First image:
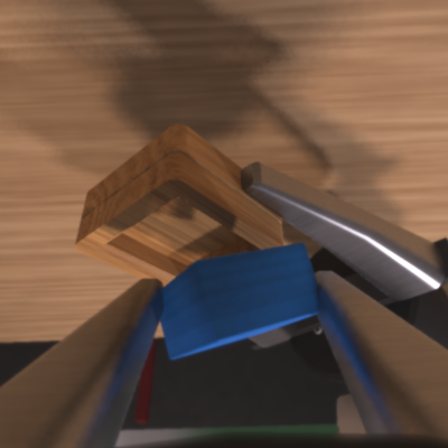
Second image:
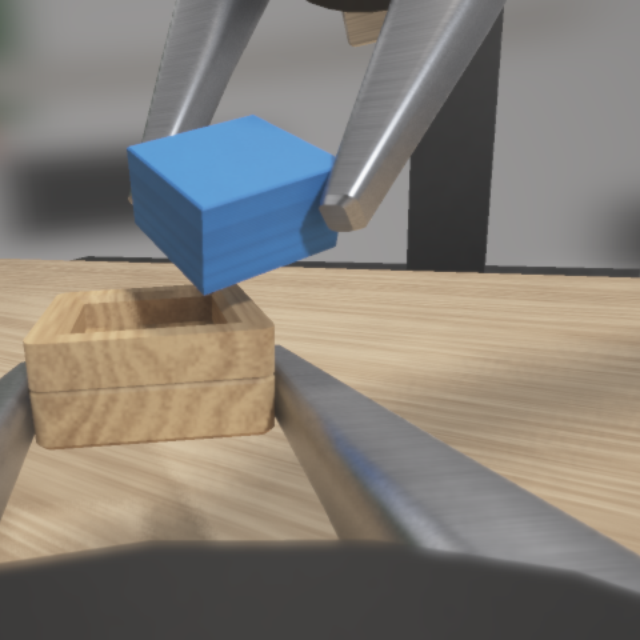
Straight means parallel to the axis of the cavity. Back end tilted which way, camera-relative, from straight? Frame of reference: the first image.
Away from the camera.

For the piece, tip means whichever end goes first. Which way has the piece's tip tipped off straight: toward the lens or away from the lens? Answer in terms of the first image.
Toward the lens, by 19°.

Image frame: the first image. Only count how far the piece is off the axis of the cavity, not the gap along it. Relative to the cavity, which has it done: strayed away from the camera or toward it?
toward

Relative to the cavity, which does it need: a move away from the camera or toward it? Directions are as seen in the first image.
away

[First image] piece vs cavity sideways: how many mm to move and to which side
14.2 mm, left

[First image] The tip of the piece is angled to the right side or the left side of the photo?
It is angled to the left side.

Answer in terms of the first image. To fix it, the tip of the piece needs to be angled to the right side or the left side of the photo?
It needs to be angled to the right side.
